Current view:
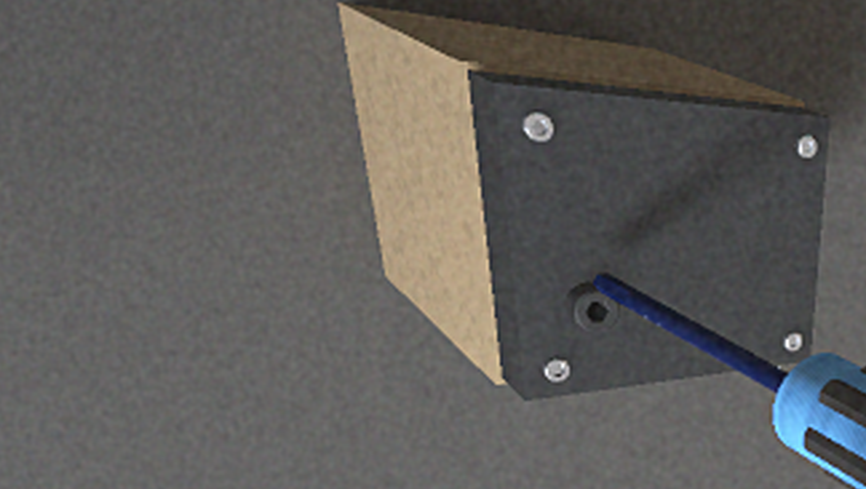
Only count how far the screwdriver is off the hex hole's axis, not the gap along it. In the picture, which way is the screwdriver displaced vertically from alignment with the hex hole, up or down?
Up

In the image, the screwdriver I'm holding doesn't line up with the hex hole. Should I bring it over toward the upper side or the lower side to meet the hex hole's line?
lower

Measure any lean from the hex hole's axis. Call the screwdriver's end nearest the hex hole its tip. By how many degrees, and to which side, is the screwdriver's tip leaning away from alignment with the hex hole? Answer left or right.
5 degrees, left
